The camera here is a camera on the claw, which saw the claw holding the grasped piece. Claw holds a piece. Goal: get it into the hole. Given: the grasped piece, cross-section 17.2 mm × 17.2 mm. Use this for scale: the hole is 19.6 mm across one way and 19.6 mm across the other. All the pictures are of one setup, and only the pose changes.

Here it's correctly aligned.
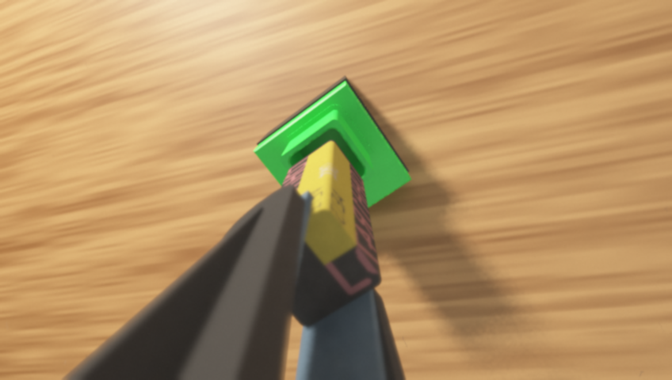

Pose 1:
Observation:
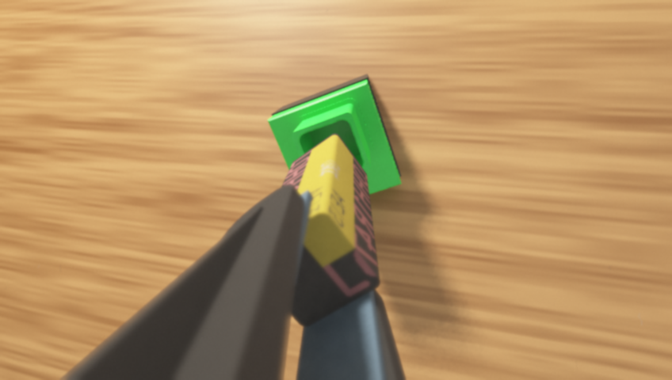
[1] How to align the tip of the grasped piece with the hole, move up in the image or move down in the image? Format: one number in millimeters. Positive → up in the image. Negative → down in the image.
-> -1

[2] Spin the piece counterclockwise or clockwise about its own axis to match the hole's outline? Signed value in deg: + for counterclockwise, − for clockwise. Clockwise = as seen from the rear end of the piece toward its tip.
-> -14.9

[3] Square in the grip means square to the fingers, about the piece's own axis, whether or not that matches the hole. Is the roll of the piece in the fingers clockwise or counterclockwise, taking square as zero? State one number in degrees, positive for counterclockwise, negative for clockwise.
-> 0.0

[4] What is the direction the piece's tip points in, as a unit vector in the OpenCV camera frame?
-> [0.04, -0.36, 0.93]

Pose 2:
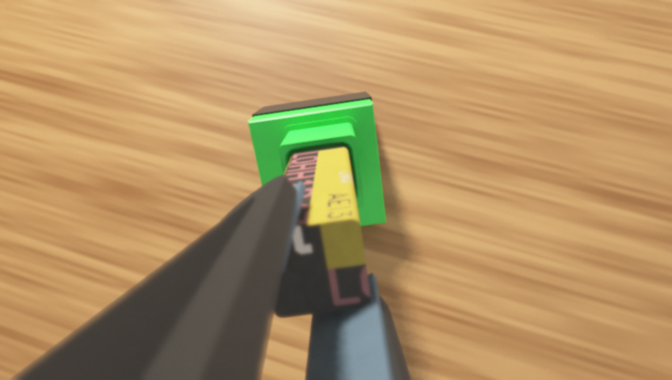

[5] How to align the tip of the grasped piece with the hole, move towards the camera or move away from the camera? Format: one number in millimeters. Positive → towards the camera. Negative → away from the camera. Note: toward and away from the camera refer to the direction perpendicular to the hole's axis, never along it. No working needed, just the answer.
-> 0

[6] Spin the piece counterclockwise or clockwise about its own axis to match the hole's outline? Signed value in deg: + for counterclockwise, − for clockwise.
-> 0.0

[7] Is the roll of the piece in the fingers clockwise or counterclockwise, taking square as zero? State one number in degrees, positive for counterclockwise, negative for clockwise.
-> -27.3

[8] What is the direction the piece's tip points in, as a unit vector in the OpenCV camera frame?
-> [-0.01, -0.32, 0.95]

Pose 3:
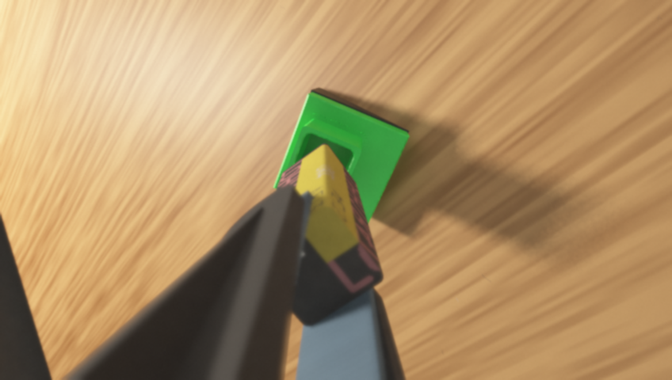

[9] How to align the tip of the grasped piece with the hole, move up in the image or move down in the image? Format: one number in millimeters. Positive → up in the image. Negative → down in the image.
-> -2

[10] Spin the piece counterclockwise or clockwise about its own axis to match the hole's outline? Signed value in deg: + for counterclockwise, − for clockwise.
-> 32.5

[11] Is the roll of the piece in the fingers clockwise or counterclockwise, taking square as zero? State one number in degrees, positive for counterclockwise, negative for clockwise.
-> -0.1

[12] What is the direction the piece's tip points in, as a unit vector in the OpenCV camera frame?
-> [-0.03, -0.30, 0.95]

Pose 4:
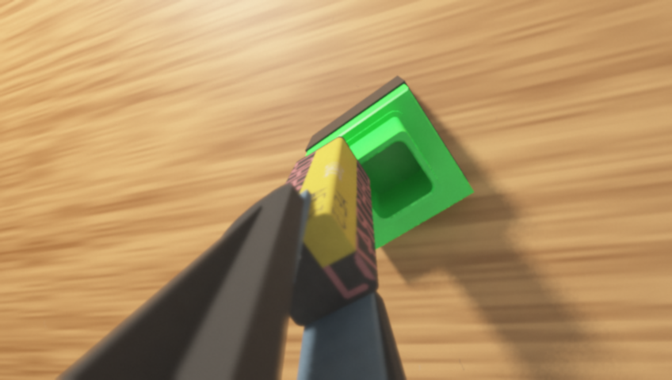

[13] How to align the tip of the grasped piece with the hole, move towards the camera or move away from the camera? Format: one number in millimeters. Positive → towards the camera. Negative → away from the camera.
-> -4

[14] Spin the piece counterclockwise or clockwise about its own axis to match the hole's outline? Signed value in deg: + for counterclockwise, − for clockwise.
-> 3.2

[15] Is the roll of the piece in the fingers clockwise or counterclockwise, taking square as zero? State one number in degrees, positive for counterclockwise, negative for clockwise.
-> -3.2

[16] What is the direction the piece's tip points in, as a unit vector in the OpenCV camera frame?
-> [0.05, -0.35, 0.93]

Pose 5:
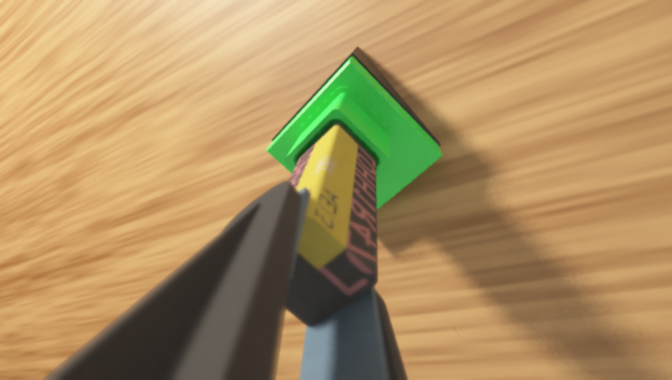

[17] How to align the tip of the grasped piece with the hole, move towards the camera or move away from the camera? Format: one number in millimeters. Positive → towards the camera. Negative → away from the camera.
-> 0

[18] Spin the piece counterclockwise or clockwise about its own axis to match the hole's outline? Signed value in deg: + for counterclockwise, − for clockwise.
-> 1.7

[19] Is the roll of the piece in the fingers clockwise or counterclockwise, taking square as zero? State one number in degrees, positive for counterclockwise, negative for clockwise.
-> 8.7

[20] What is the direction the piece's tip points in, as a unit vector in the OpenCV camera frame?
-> [0.09, -0.42, 0.90]

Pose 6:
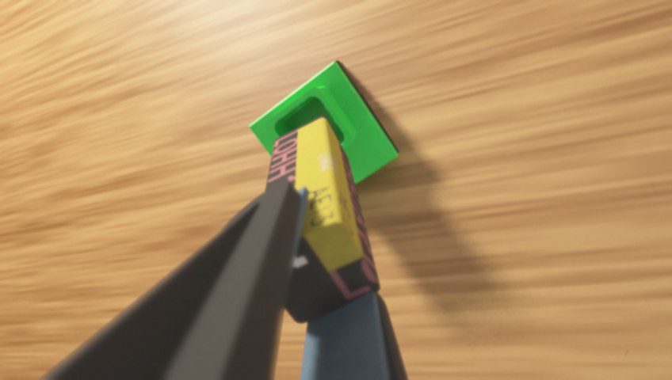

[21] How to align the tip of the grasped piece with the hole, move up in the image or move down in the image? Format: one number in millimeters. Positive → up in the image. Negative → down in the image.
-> 3

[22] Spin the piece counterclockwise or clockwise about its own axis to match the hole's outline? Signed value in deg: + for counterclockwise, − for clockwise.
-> 9.0

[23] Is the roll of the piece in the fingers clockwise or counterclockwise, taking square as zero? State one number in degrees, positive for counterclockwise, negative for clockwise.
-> -8.9

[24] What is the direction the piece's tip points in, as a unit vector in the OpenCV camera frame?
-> [-0.07, -0.47, 0.88]

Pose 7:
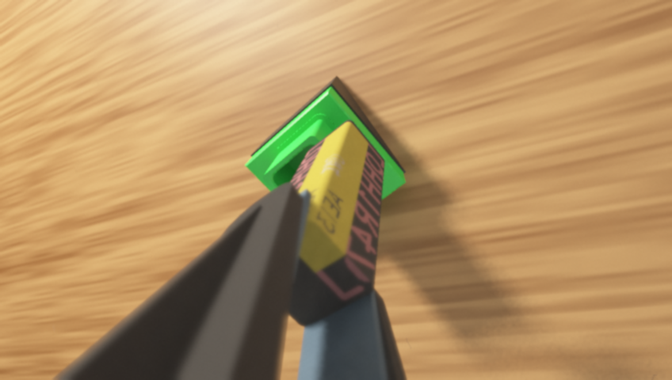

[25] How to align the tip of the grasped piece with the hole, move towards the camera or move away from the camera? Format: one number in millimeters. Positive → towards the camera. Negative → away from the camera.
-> -15

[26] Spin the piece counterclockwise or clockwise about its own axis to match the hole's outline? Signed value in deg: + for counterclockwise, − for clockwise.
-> 1.1

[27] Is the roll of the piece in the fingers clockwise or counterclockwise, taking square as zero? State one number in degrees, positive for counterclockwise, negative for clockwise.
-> 4.0

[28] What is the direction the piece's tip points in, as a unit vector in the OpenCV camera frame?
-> [0.15, -0.45, 0.88]
